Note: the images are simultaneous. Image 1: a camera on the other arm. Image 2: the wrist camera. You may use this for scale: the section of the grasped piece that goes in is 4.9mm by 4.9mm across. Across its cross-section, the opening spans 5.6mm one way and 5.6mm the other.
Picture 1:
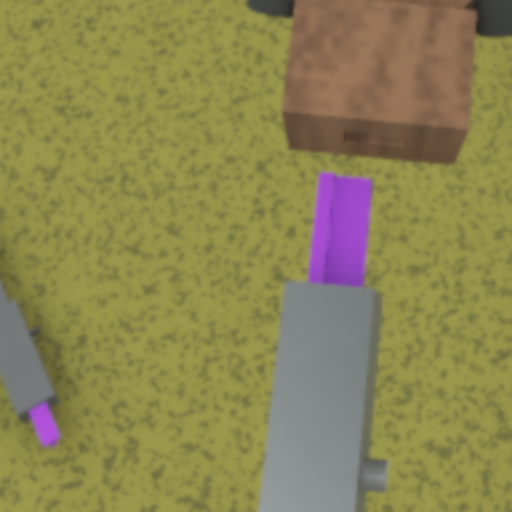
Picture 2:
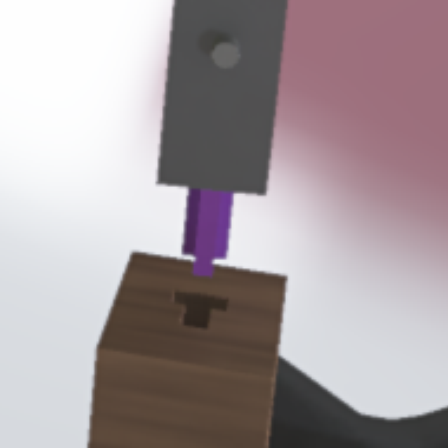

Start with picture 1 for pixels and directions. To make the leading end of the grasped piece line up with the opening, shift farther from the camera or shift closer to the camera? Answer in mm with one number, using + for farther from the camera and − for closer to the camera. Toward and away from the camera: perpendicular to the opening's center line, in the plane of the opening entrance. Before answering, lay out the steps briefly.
Picture 1: tip at x=347, y=178, opening at x=373, y=140
Picture 2: tip at x=203, y=262, opening at x=197, y=309
Let g be the gap along the axis, d the offset away from picture 1's camera, and s the offset to the right in picture 1
s ≈ -2.2 mm
In picture 1 it looks 3.9 mm out along the axis: 0.98 g + 0.21 d = 3.9
In picture 2 it looks 0.2 mm across the axis (right is positive): -1.0 d - 0.1 s = 0.2
Solving: g = 4.0 mm, d = 0.0 mm
So: 0.0

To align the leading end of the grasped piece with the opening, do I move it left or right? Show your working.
Tip at x=347, y=178, opening at x=373, y=140
Gap along the axis ≈ 4.0 mm
Pushed straight in, it lands at x=351, y=138
Its miss has a component of 22.2 px left
Scale that way ≈ 10.07 px/mm
Offset = 22.2 / 10.07 = 2.2 mm
So: right
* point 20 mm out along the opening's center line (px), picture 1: x=353, y=354
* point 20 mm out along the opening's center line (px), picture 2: x=215, y=131
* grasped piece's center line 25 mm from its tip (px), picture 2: x=226, y=39
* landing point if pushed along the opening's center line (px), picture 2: x=200, y=297

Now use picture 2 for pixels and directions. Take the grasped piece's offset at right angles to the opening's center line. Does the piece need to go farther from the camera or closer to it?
Closer to the camera, by 2.2 mm.

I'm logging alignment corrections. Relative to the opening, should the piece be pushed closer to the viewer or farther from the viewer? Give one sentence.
It should be pushed closer to the viewer.
